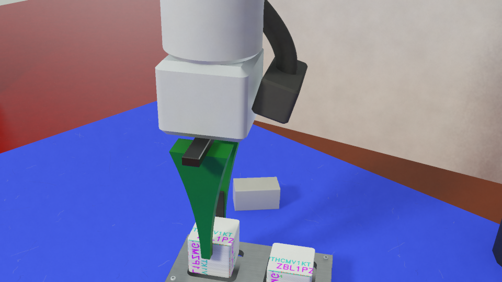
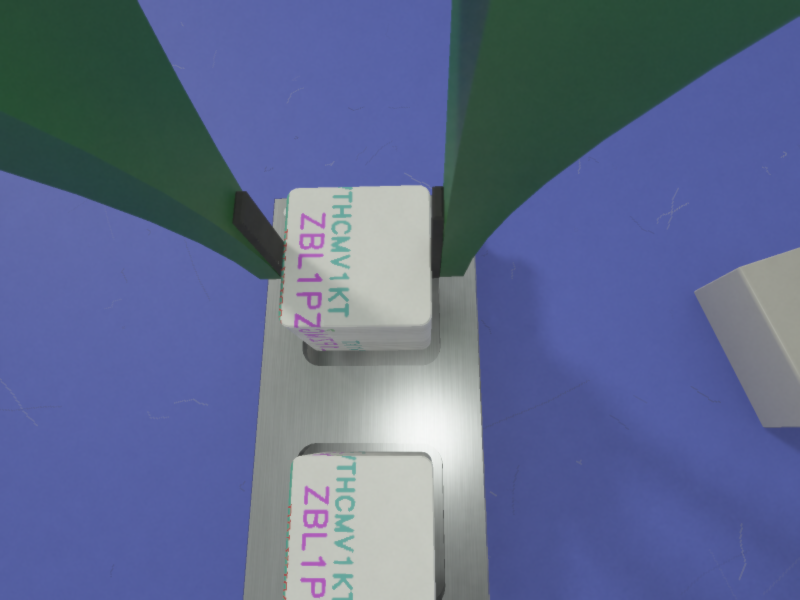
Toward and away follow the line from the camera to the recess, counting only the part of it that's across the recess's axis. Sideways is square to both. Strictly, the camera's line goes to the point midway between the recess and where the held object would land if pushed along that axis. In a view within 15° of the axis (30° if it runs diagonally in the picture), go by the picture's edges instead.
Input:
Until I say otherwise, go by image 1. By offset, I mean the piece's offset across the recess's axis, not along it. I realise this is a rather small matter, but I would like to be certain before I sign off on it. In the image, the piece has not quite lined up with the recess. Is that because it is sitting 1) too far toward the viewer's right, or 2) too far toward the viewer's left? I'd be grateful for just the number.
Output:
2
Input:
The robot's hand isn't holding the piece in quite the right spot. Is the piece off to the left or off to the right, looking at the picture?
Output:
It's off to the left.
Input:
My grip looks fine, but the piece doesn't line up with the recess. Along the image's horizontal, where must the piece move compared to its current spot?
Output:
To the right of it.
